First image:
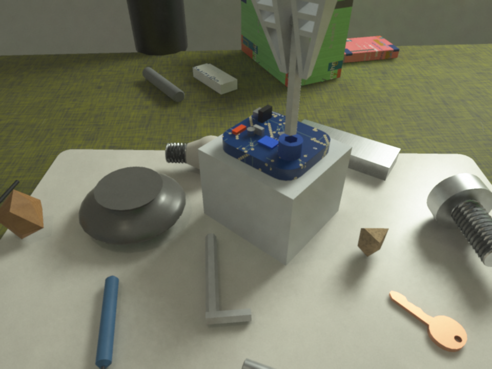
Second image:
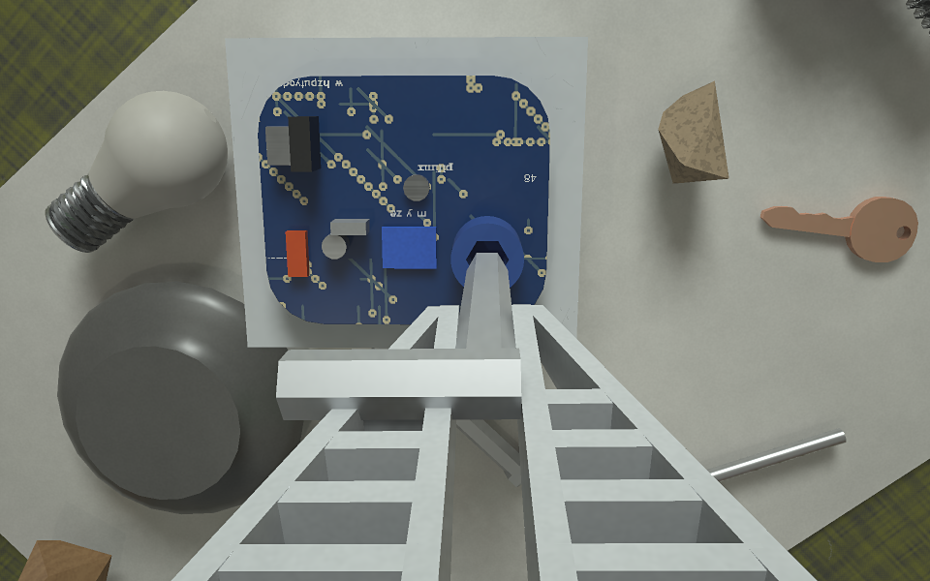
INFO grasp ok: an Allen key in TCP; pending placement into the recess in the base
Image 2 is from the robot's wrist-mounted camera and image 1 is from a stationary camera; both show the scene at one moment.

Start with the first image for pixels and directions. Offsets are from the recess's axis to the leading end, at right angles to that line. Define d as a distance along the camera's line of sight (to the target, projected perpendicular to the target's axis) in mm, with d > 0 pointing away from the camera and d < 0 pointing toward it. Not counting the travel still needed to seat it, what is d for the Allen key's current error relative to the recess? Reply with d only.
-0.8
